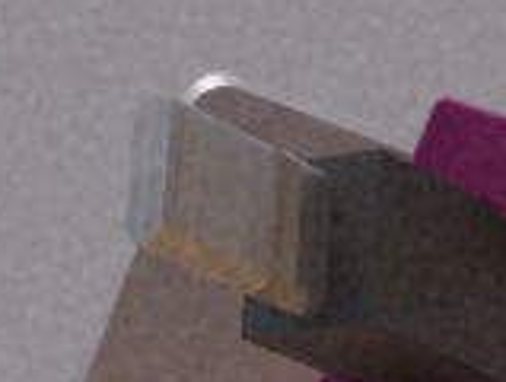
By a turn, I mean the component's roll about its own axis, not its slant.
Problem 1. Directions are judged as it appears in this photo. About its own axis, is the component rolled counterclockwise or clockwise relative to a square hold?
Counterclockwise
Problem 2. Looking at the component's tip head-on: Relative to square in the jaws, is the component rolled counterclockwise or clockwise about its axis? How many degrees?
22° counterclockwise
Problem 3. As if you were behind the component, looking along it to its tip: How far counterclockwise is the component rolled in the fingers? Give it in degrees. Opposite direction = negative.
-22
